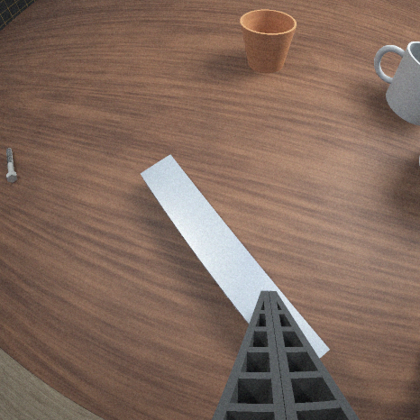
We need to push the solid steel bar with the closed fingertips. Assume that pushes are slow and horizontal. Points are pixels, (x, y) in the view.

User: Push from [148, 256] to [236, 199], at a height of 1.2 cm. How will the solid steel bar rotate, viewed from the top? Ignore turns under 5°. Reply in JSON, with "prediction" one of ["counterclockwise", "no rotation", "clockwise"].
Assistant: {"prediction": "clockwise"}
